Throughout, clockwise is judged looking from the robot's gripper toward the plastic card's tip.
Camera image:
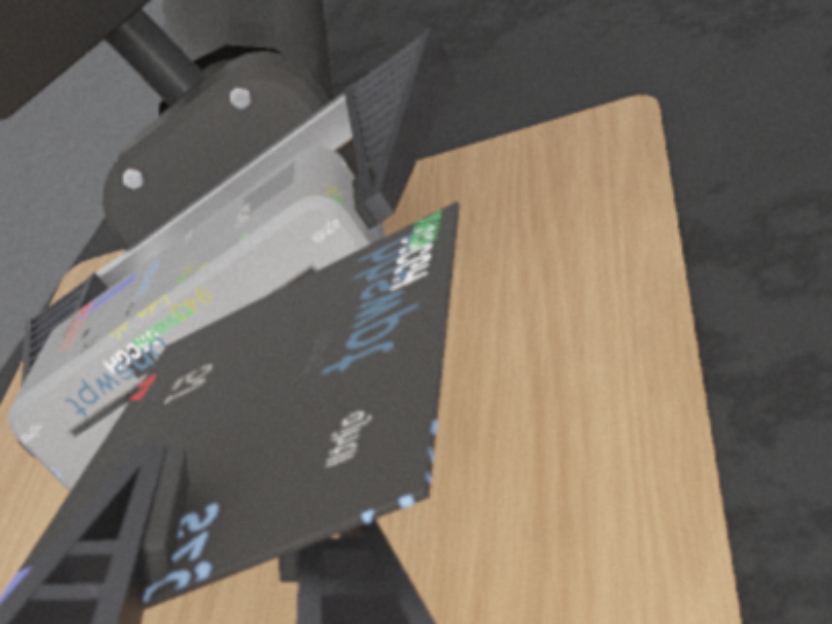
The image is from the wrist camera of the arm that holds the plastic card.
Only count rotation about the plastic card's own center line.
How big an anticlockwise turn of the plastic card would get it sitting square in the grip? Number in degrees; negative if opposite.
-28
